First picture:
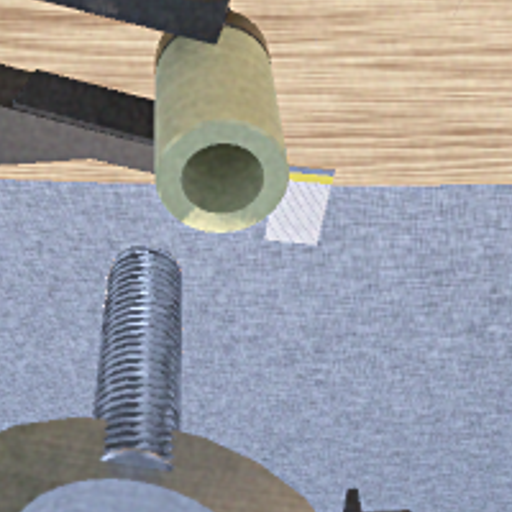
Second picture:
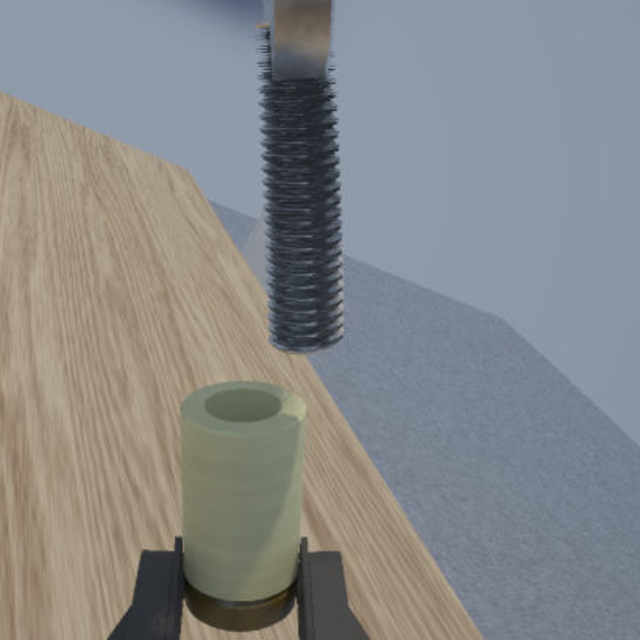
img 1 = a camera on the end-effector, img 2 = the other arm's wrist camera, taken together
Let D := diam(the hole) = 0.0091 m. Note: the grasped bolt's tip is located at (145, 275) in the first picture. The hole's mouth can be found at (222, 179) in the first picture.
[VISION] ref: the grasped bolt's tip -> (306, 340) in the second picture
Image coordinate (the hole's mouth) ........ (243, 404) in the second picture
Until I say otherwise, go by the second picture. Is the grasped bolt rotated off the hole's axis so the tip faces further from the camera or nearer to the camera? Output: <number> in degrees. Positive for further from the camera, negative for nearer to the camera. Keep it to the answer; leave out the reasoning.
+2

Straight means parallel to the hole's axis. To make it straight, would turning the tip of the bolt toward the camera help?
Yes

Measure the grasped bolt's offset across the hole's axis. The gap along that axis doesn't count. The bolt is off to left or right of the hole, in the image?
Right

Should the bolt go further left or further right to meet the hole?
left

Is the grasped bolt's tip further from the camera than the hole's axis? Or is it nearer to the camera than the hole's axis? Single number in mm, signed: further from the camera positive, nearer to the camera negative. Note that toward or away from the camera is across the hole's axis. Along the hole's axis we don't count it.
-7.0

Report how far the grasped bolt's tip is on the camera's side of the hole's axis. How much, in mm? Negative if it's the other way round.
+7.0

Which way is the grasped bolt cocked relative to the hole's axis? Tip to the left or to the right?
right

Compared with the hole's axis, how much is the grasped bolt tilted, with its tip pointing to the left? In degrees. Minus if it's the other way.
-3

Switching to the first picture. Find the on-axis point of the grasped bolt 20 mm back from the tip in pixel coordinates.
(137, 394)

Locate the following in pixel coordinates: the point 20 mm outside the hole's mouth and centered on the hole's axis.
(231, 288)

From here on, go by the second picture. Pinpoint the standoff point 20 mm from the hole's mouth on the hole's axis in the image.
(243, 238)

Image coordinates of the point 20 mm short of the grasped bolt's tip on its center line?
(300, 149)

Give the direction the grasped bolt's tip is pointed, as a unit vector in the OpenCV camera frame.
[0.06, 0.98, 0.18]

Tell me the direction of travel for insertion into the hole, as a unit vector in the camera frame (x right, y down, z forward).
[0.01, 0.99, 0.16]

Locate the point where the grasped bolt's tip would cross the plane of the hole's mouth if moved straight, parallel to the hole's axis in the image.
(302, 433)

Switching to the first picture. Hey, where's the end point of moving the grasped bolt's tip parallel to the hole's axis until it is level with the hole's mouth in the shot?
(146, 217)

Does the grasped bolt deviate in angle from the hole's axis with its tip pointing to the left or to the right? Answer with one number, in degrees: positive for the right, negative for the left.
+1

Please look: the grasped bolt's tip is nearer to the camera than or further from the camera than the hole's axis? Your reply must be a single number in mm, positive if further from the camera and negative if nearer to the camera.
+4.7
